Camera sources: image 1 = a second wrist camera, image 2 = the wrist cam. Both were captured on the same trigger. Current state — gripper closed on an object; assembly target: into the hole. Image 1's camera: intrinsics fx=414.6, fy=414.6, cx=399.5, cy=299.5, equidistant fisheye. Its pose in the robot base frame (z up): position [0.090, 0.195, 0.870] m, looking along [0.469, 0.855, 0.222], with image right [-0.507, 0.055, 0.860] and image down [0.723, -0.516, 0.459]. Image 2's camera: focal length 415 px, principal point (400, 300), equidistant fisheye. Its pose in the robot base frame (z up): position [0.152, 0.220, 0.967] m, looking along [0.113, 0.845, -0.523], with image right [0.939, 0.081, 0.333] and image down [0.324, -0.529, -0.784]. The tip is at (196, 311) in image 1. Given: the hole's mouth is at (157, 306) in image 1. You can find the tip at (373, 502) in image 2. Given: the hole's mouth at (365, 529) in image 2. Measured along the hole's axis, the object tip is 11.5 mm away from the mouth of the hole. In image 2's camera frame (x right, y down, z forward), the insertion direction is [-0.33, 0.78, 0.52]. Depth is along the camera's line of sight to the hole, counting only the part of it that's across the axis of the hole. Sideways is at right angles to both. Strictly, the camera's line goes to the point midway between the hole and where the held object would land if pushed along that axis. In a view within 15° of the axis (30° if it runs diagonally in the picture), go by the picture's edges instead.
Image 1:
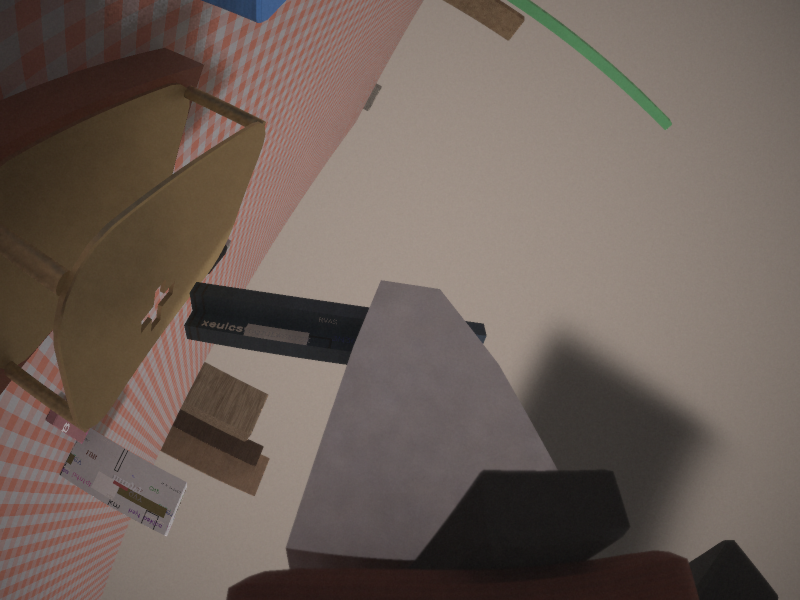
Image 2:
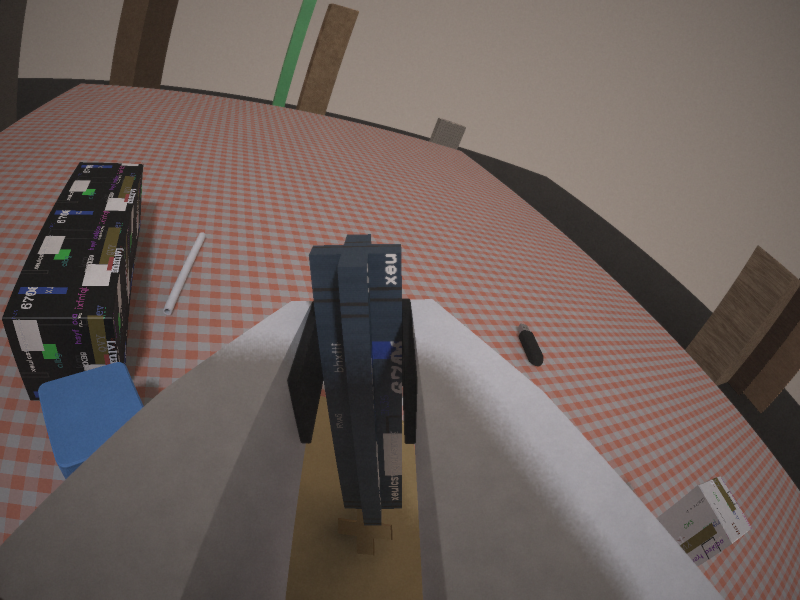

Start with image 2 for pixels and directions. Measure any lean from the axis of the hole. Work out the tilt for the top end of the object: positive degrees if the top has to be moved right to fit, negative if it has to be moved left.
+20.2°

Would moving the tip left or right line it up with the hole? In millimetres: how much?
Right, 3.2 mm

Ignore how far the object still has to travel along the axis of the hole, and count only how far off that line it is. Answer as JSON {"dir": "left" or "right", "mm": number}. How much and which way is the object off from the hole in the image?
{"dir": "left", "mm": 3.2}

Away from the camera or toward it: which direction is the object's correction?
Toward the camera.

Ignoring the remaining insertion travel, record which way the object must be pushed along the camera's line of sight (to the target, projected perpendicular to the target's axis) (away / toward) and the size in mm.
Toward, 4.5 mm

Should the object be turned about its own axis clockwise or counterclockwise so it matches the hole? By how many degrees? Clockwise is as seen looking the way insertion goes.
Counterclockwise, 2.6 degrees

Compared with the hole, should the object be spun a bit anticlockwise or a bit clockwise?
anticlockwise

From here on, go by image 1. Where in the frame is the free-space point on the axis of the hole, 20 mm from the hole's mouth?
(212, 336)

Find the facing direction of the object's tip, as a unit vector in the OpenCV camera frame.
[-0.98, -0.14, -0.11]

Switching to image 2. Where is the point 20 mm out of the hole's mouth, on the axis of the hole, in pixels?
(382, 505)

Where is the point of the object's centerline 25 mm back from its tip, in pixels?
(369, 455)

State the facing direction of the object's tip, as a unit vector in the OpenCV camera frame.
[0.00, 0.88, 0.47]

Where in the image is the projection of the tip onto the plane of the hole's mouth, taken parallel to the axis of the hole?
(364, 515)

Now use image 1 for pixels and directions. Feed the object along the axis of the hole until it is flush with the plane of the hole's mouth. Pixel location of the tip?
(166, 294)

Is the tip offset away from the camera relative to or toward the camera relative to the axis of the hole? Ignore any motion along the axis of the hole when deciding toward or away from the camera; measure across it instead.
Away

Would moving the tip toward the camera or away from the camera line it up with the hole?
Toward

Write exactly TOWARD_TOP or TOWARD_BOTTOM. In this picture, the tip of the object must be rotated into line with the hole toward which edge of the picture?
TOWARD_TOP

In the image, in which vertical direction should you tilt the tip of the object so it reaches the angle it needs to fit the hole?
Up
